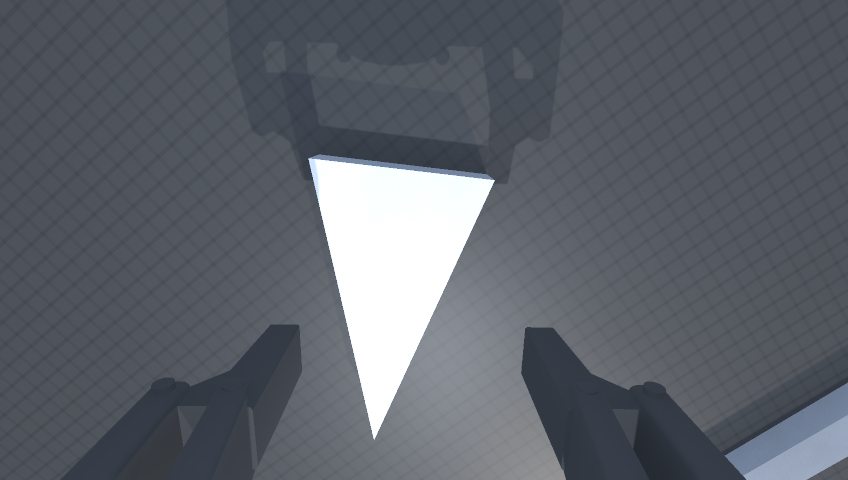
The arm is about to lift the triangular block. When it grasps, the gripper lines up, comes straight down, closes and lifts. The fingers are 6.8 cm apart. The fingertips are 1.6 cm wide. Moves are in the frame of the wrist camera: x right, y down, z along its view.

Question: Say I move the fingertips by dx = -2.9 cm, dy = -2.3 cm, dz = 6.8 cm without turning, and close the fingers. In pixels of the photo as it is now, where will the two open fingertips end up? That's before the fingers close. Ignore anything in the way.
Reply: [280, 262] and [427, 264]

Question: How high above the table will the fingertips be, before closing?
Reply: 0.8 cm

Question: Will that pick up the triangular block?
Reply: No
